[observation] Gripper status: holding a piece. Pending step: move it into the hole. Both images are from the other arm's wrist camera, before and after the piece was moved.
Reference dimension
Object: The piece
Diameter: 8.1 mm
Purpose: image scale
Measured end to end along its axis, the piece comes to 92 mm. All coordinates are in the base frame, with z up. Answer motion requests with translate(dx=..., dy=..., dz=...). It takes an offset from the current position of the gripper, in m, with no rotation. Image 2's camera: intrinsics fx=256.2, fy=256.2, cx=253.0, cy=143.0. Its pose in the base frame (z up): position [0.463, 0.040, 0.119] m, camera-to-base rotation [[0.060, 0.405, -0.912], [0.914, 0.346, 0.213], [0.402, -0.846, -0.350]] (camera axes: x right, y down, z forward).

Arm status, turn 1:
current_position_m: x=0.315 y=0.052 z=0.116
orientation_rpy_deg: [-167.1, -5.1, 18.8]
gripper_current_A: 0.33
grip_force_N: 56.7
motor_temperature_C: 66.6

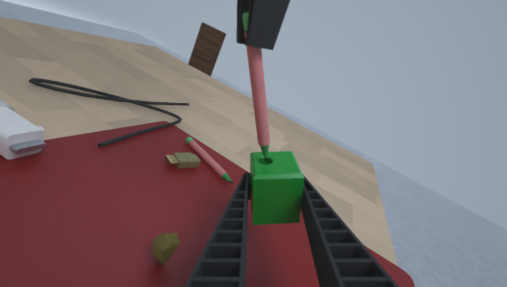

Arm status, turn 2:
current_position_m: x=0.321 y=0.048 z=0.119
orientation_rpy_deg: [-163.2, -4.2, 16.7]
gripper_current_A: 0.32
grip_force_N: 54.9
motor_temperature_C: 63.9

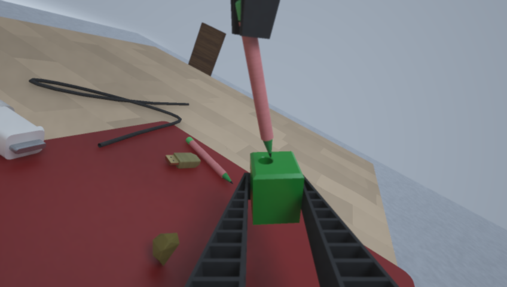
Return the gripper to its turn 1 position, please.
translate(dx=-0.006, dy=0.004, dz=-0.003)

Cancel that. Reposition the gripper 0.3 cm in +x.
translate(dx=0.003, dy=0.000, dz=0.000)

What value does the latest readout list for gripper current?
0.32 A
